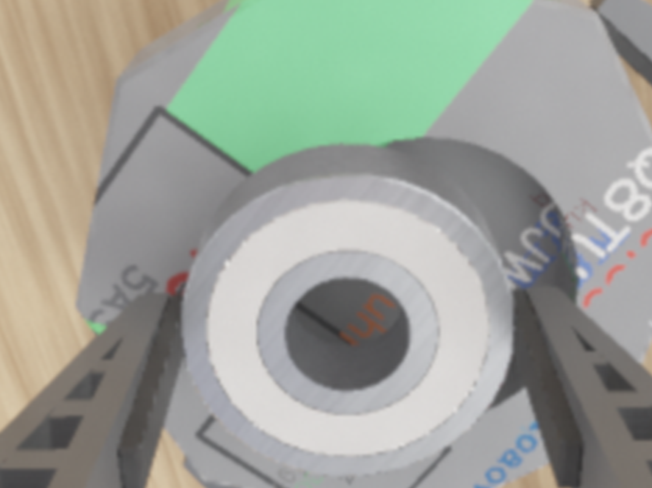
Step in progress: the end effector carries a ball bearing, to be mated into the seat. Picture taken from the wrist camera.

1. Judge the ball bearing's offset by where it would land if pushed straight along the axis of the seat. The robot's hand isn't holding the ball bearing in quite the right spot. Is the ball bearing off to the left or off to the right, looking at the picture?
It's off to the left.
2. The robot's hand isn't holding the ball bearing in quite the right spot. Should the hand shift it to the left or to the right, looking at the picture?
It should shift it to the right.
